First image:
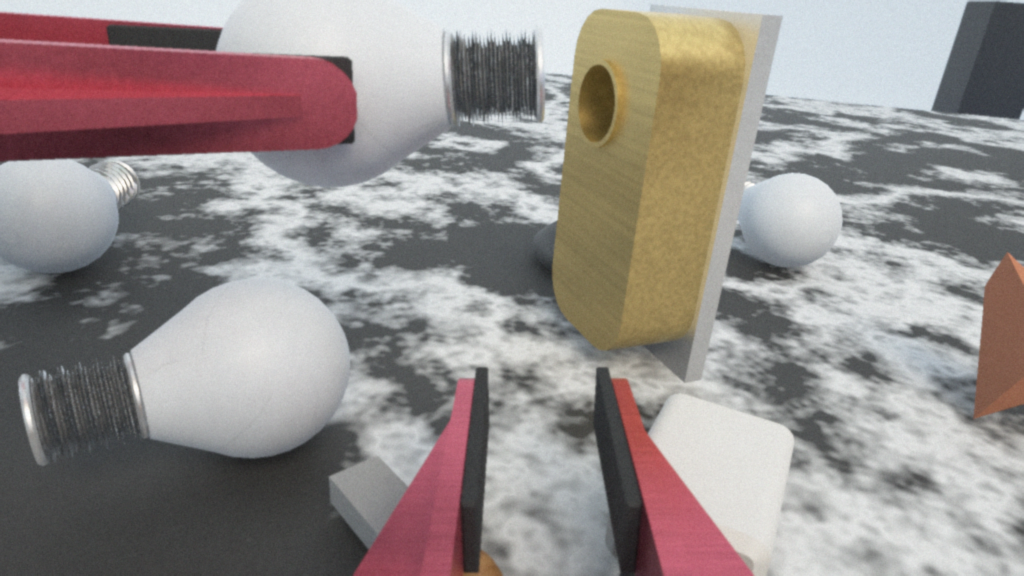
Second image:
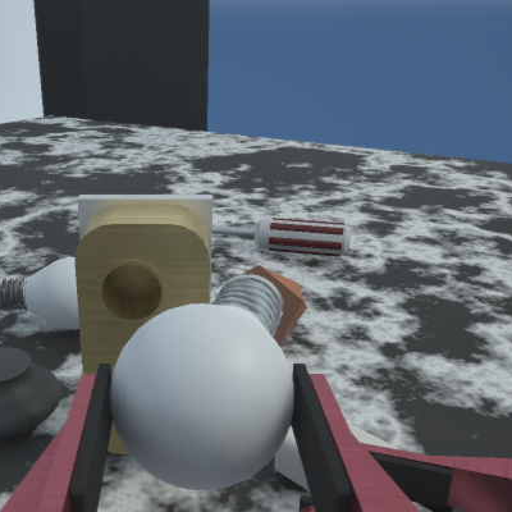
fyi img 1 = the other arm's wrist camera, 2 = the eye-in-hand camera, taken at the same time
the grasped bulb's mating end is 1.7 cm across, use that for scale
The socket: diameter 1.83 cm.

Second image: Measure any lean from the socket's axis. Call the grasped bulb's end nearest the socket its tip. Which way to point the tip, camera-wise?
Away from the camera.

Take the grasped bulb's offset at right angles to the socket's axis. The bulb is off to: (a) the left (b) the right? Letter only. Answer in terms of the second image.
b

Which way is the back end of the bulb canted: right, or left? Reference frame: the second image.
It's canted left.

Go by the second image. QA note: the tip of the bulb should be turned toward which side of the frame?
Left

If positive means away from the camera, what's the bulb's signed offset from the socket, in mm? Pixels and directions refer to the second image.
-9.4 mm
